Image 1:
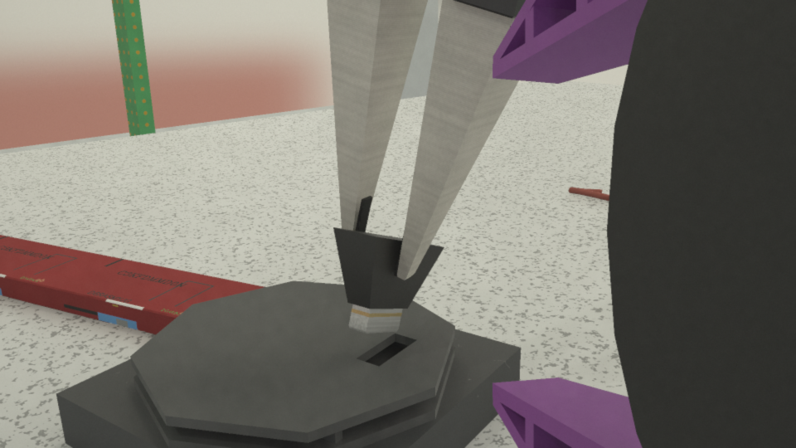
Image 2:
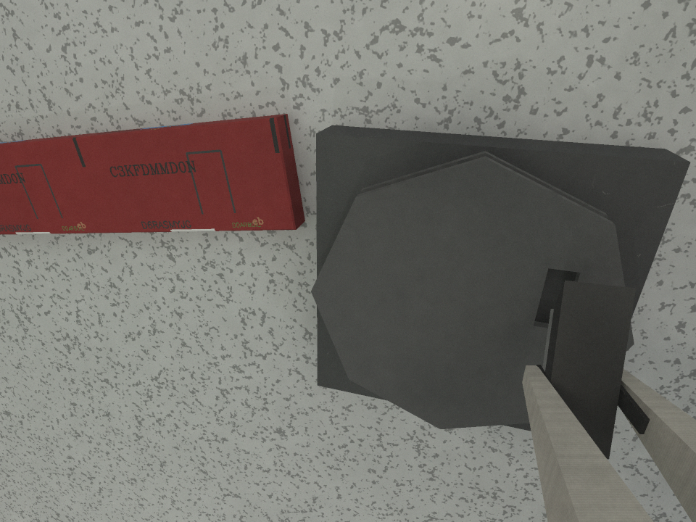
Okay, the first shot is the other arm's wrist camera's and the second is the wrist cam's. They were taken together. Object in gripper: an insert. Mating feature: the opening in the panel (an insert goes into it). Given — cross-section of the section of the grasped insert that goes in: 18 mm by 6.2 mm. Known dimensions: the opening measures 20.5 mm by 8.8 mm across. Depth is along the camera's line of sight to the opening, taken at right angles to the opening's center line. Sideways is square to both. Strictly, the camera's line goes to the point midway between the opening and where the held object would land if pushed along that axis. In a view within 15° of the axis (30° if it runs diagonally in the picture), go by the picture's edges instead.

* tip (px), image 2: (557, 339)
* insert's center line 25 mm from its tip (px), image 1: (390, 248)
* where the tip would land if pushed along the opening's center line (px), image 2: (552, 321)
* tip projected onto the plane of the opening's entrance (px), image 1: (374, 359)
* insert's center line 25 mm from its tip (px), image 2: (583, 366)
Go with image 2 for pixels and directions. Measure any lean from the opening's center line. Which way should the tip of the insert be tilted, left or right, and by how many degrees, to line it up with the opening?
Right, 9 degrees
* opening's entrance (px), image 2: (555, 300)
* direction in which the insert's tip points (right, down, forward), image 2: [0.23, -0.08, 0.97]
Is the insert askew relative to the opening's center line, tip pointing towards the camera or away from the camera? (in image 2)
away
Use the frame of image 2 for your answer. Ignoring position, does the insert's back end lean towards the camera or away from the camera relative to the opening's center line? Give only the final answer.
towards
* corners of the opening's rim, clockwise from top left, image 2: (548, 268), (580, 272), (563, 330), (533, 325)
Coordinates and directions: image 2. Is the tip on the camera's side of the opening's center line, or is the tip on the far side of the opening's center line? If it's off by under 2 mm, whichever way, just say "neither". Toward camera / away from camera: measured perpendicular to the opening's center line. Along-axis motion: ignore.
far side
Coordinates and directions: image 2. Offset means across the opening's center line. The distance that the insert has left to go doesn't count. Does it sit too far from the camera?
Yes.
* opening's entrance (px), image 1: (387, 349)
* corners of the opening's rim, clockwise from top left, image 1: (355, 358), (394, 333), (417, 339), (379, 366)
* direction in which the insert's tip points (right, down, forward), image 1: [-0.20, 0.98, 0.02]
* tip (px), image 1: (373, 330)
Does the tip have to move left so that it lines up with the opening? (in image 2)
no
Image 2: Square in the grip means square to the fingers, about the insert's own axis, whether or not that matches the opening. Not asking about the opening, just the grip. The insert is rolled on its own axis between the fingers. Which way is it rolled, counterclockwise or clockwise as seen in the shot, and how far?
Clockwise, 5°
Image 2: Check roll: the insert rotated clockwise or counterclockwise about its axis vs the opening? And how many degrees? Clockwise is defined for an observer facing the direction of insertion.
counterclockwise, 2°
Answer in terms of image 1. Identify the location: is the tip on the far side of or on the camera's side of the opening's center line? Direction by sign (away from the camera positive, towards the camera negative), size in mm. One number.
-6.5
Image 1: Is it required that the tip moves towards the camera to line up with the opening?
no
